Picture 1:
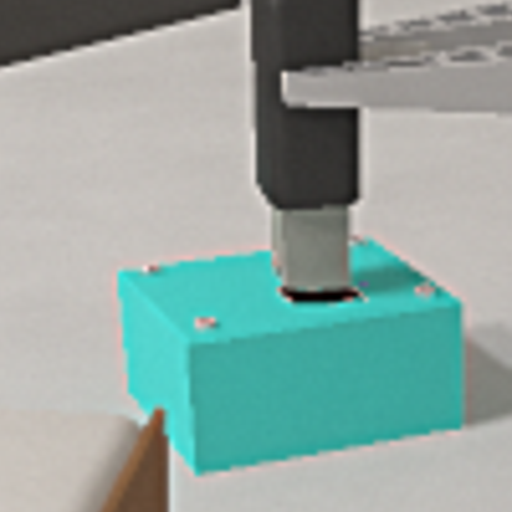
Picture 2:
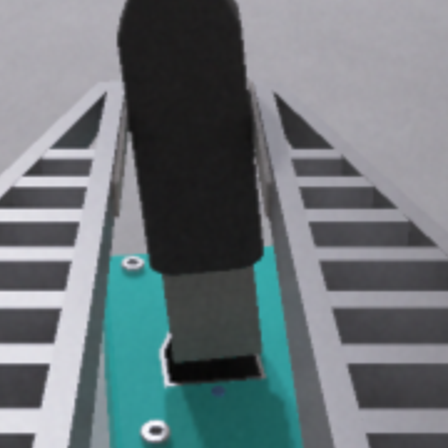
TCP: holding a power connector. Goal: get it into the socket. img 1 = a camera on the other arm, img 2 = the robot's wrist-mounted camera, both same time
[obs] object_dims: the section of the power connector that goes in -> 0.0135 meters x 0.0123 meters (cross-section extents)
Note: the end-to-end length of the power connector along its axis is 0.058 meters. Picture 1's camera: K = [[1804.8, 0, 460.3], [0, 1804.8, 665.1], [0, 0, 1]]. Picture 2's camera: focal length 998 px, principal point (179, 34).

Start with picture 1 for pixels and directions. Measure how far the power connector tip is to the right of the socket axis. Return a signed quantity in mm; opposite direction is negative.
-1.4
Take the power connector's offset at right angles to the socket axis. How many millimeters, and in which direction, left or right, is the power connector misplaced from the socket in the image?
1.4 mm, left
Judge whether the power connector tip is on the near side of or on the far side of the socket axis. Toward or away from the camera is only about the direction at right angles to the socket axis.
Far side
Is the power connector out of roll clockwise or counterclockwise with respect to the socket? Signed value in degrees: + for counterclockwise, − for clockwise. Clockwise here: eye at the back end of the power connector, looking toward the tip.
-7
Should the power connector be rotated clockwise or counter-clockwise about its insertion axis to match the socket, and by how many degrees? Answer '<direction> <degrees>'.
counter-clockwise 7
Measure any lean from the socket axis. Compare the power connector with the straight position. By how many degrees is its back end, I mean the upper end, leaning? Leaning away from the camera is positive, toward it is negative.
-6°
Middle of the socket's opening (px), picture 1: (318, 292)
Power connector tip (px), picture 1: (310, 276)
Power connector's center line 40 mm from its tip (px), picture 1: (306, 63)
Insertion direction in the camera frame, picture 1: [0.00, 0.87, 0.50]
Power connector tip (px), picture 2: (217, 334)
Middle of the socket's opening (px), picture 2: (209, 353)
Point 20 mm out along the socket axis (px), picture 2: (210, 241)
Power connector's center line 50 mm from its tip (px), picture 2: (180, 35)
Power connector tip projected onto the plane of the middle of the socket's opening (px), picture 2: (216, 348)
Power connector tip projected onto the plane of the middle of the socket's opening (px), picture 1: (311, 290)
